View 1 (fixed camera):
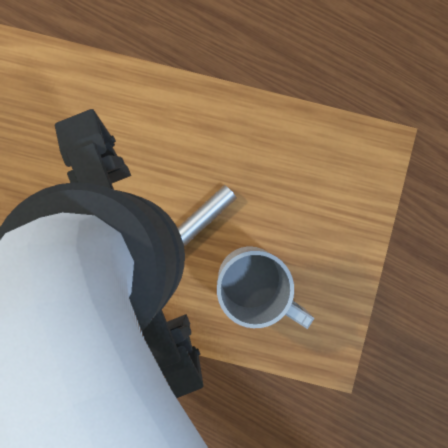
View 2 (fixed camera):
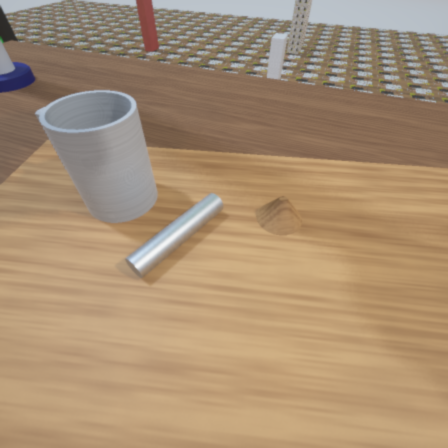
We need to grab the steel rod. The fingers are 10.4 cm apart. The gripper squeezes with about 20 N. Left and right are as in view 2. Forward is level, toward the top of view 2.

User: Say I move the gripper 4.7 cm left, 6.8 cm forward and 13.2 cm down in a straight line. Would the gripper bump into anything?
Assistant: No.
